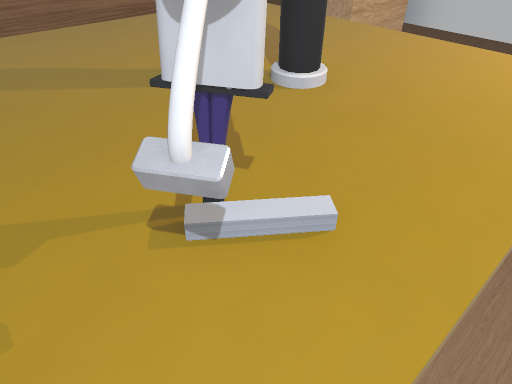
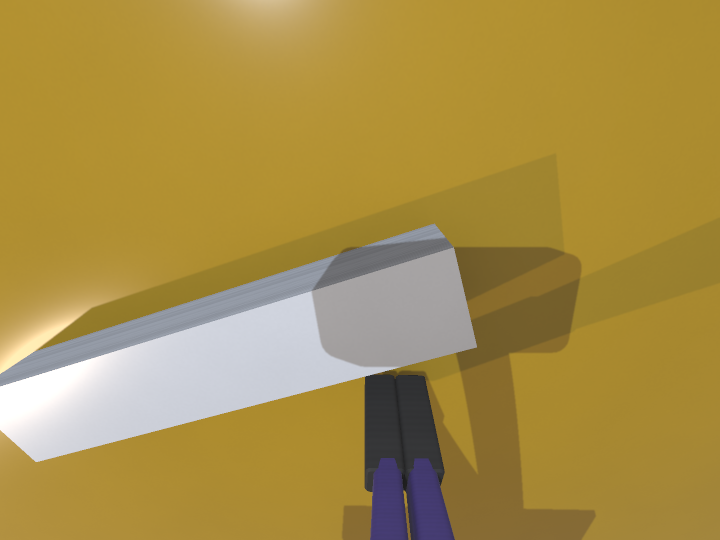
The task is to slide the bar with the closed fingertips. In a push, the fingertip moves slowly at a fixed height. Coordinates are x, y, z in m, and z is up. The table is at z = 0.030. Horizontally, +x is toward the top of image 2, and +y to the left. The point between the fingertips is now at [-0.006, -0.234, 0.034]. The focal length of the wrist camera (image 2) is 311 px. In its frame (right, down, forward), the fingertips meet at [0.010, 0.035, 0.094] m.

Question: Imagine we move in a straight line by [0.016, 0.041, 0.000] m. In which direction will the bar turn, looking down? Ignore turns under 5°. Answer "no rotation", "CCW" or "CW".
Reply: CCW
